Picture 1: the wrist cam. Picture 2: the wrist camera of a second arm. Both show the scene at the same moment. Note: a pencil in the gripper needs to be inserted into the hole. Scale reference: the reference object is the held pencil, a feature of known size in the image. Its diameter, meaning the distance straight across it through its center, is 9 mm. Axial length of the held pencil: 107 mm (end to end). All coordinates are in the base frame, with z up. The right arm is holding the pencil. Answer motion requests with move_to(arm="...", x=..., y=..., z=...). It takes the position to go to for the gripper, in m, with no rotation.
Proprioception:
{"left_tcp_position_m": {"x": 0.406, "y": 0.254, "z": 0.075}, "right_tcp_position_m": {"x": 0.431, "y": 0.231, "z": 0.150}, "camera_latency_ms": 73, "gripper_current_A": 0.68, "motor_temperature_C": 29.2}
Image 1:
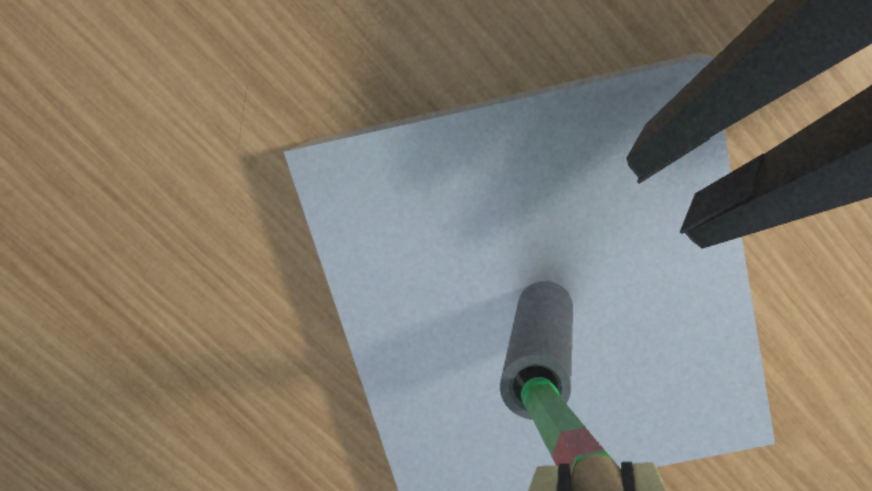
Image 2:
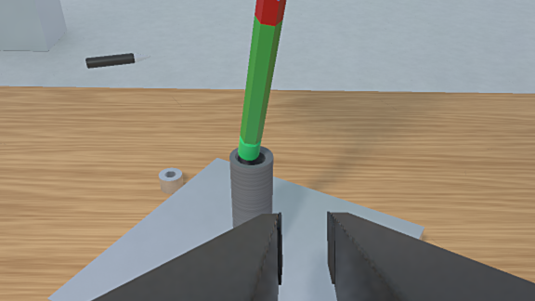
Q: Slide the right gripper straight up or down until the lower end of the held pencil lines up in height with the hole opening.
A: move_to(arm="right", x=0.431, y=0.231, z=0.149)
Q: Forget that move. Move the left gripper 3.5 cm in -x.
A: move_to(arm="left", x=0.371, y=0.254, z=0.075)
